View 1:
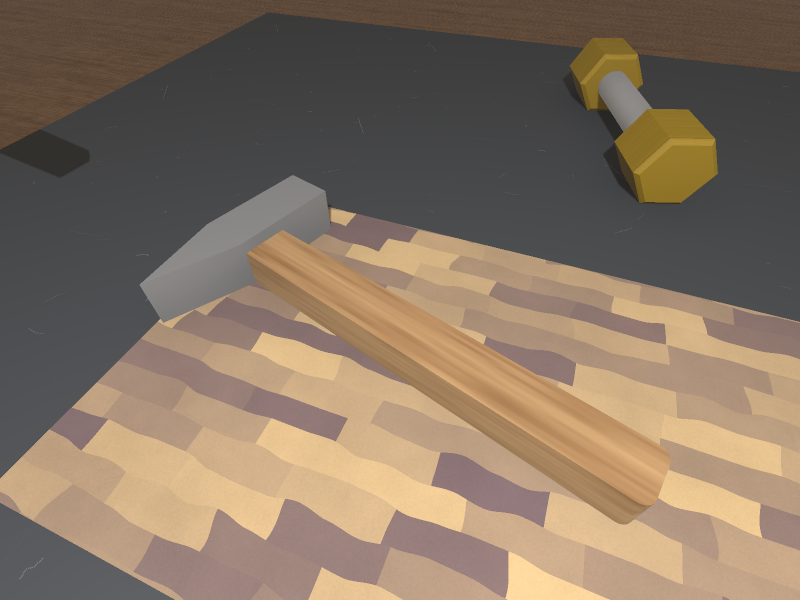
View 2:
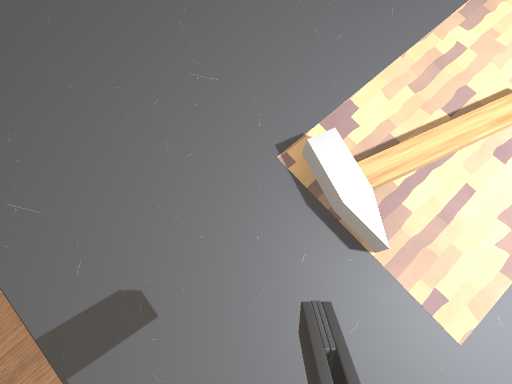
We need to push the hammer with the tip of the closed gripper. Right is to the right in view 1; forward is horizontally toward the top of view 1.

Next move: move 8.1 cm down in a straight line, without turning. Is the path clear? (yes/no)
yes
